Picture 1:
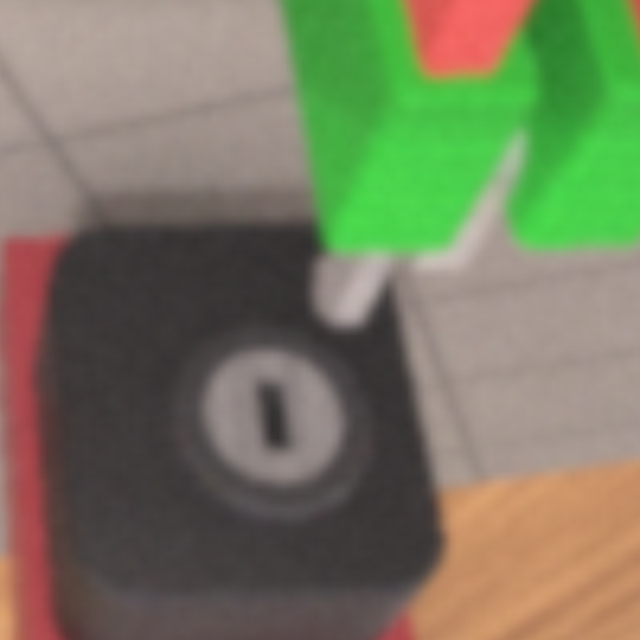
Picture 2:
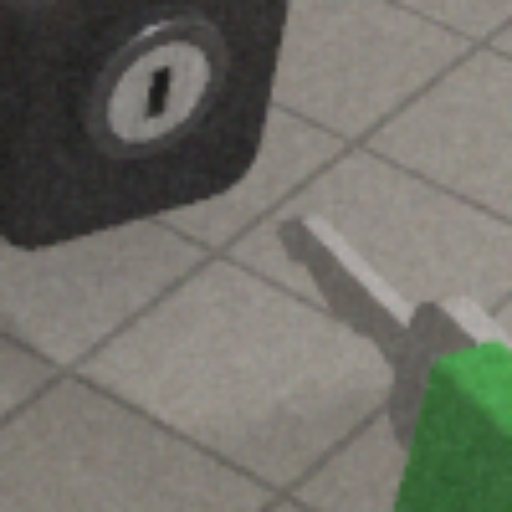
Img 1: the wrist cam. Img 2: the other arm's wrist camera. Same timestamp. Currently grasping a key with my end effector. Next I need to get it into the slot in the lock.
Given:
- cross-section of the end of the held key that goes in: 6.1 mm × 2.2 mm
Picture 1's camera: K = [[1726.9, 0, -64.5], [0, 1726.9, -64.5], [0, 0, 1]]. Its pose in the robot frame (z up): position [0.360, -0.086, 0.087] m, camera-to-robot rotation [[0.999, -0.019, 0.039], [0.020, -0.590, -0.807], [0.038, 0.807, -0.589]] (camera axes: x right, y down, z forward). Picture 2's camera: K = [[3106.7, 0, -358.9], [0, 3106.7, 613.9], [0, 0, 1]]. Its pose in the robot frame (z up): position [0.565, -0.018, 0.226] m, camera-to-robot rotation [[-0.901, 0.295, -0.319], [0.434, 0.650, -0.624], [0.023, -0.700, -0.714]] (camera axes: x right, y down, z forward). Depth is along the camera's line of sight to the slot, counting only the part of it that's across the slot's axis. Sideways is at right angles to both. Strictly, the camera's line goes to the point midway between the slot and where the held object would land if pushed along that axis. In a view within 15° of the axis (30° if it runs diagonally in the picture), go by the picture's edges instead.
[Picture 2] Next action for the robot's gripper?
It's lined up and straight, so push it straight in.
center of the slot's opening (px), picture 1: (273, 414)
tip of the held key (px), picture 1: (331, 301)
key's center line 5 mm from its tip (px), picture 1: (344, 273)
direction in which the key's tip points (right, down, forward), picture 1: [-0.02, 0.59, 0.81]
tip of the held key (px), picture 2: (287, 224)
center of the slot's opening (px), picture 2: (158, 92)
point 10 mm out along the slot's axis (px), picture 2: (210, 145)
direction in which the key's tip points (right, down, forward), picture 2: [-0.43, -0.65, 0.62]
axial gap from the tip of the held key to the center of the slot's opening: 24.4 mm
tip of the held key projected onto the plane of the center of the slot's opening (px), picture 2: (157, 92)
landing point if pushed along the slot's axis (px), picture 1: (275, 415)
